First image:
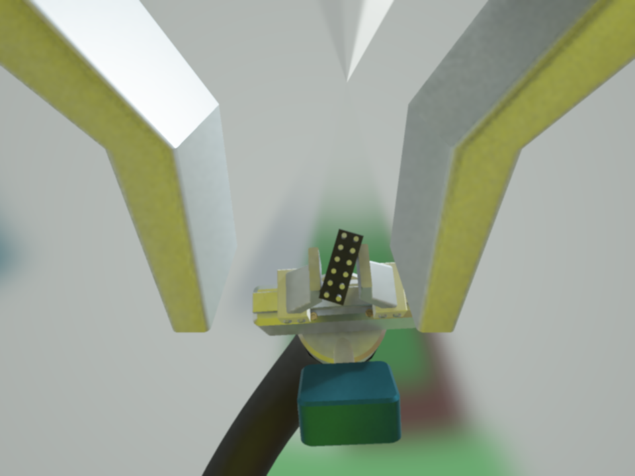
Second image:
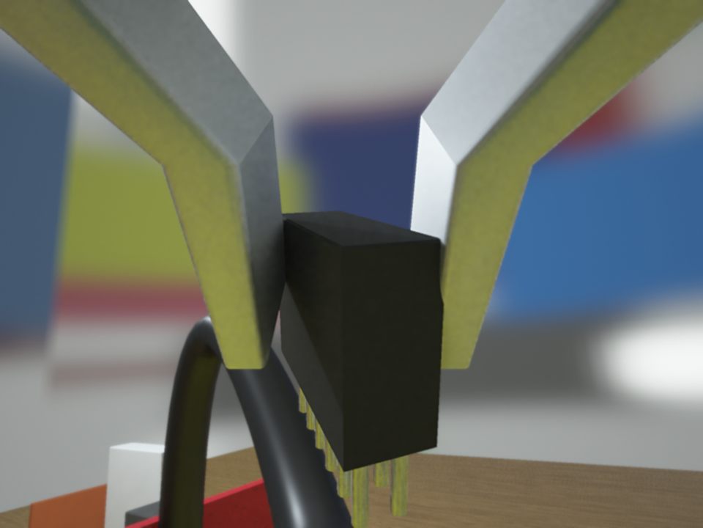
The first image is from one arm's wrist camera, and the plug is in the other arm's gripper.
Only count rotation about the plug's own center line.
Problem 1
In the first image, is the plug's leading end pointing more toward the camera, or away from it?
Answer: Toward
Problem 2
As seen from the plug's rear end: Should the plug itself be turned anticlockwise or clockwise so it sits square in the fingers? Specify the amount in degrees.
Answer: 20° clockwise
